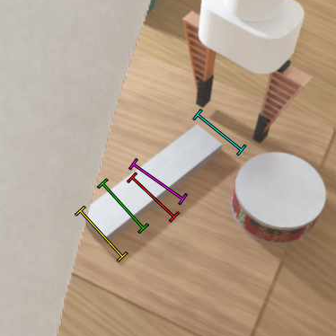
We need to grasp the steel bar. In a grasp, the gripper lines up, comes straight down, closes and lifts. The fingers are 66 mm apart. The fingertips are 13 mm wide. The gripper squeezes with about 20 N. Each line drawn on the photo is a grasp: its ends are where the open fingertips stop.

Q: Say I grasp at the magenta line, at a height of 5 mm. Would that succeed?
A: Yes.
